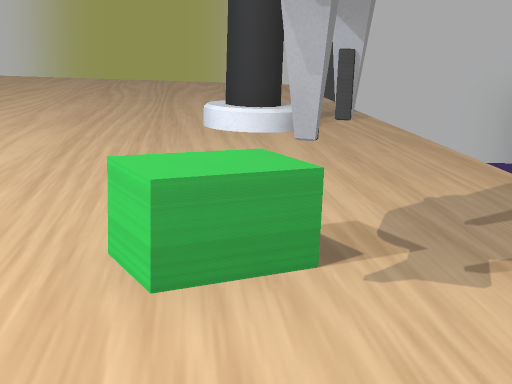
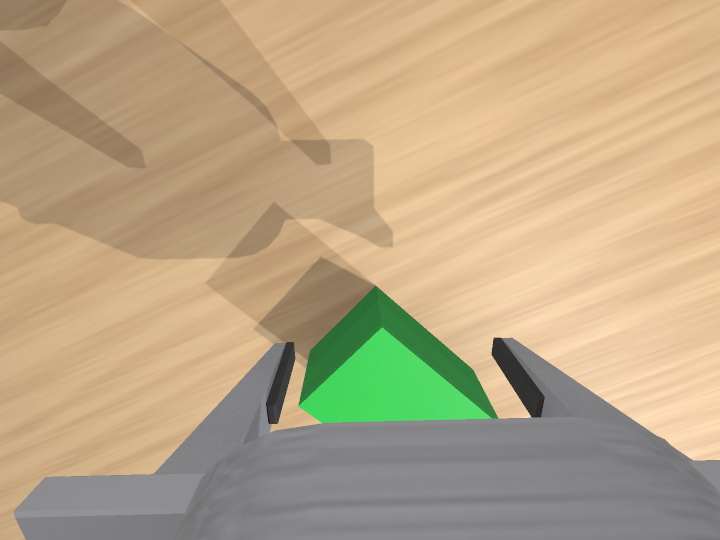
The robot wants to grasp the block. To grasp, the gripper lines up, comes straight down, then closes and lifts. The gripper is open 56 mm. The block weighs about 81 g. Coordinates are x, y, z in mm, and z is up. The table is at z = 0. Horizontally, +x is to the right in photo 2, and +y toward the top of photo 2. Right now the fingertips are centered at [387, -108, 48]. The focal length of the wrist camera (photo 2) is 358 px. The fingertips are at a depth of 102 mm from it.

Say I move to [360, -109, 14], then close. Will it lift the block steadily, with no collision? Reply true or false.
false

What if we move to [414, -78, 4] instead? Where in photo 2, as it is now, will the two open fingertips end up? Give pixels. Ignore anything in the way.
[381, 214] and [531, 211]

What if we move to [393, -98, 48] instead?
[317, 316] and [521, 312]

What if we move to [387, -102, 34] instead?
[300, 309] and [477, 305]

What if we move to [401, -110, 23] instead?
[348, 314] and [507, 311]

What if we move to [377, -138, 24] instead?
[283, 383] and [432, 379]

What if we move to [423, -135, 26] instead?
[408, 380] and [559, 376]

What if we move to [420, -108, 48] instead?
[411, 349] and [607, 344]
